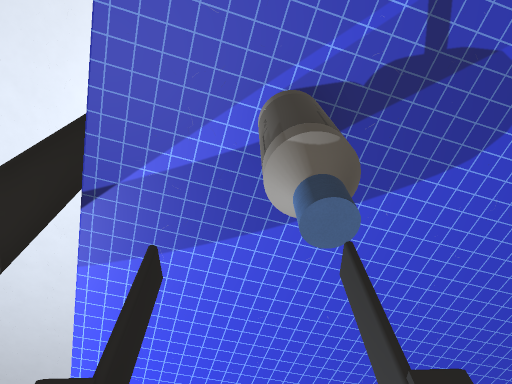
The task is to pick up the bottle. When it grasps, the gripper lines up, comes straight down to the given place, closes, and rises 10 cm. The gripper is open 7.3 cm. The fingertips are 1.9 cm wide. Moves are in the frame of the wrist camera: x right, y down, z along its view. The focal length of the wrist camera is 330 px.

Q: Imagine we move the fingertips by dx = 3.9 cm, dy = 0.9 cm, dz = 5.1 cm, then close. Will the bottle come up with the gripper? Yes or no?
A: No

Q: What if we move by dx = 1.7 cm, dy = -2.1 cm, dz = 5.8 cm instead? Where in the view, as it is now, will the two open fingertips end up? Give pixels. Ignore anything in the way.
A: (218, 204) and (343, 202)

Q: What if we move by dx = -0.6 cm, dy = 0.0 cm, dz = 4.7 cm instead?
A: (174, 243) and (308, 241)

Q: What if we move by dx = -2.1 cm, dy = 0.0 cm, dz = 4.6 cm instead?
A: (146, 243) and (280, 241)

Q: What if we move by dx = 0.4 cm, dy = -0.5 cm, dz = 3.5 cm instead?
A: (188, 236) and (331, 234)

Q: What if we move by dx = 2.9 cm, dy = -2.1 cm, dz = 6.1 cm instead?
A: (240, 203) and (363, 201)

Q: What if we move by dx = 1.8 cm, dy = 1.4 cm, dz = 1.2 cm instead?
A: (209, 288) and (373, 284)
